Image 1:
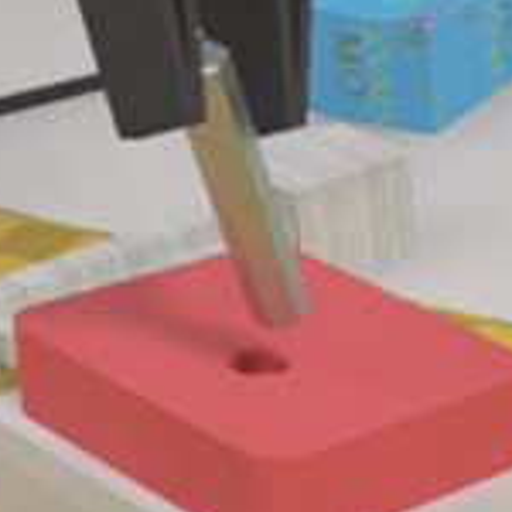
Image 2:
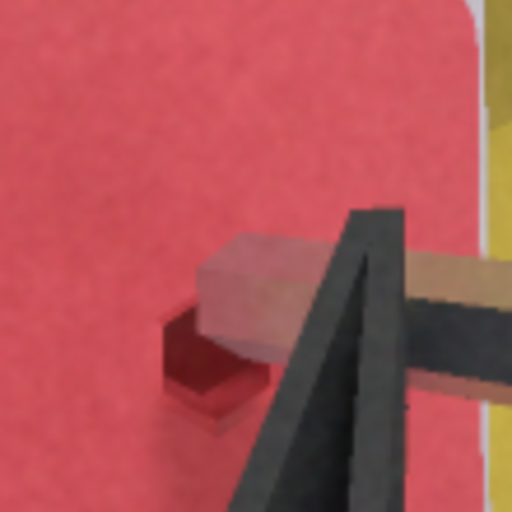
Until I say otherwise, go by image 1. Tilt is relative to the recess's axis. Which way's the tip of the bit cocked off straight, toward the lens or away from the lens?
Away

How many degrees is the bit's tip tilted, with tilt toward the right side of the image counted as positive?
14°

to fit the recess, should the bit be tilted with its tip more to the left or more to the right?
left

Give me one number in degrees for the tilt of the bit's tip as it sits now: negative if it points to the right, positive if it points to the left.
-14°

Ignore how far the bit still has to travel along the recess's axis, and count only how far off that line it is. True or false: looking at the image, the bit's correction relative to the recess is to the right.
False

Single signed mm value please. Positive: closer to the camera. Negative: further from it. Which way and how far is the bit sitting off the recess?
4

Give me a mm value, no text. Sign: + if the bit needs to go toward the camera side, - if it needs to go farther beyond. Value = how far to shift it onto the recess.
-4
